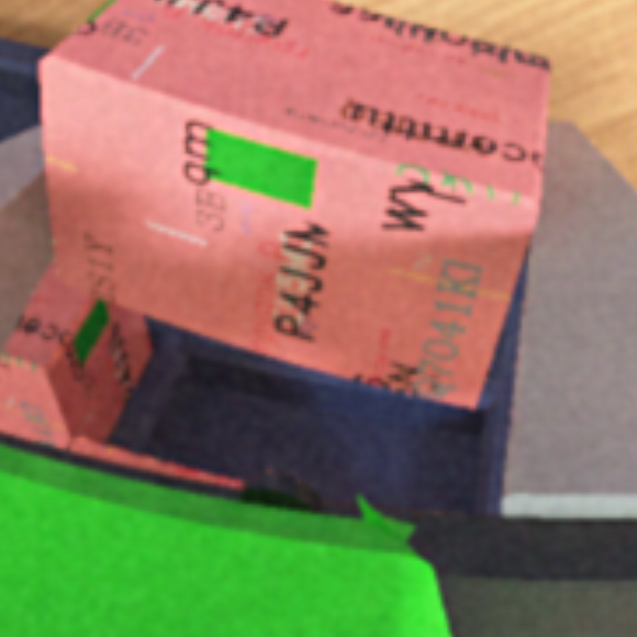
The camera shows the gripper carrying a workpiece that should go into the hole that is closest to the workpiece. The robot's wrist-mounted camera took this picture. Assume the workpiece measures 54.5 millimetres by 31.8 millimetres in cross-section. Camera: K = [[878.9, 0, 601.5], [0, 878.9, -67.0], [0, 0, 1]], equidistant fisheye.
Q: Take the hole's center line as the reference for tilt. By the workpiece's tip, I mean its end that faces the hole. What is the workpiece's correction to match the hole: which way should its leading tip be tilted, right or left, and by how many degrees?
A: Right, 7 degrees

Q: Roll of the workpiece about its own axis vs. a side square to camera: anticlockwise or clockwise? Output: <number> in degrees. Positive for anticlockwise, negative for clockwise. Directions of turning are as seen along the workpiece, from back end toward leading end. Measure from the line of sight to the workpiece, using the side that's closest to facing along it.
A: -12

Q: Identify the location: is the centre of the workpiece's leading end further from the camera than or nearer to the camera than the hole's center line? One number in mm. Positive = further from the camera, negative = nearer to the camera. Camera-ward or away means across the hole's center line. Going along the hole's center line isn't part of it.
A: -1

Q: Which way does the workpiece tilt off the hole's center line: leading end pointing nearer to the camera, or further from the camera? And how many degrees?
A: further, 3°

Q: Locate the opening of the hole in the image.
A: x=311, y=448

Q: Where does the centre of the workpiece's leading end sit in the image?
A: x=289, y=272

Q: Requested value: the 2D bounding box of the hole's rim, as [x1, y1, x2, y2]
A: [123, 346, 486, 557]

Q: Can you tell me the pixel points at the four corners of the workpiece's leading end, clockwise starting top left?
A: x=155, y=155, x=490, y=251, x=468, y=406, x=65, y=283

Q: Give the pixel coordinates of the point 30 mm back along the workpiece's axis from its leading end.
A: x=312, y=90

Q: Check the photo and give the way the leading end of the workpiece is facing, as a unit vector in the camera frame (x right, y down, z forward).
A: [-0.27, 0.91, 0.32]

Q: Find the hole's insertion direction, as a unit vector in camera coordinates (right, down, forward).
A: [-0.14, 0.93, 0.33]

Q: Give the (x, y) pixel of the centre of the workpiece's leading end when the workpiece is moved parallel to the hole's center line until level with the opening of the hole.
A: x=308, y=454
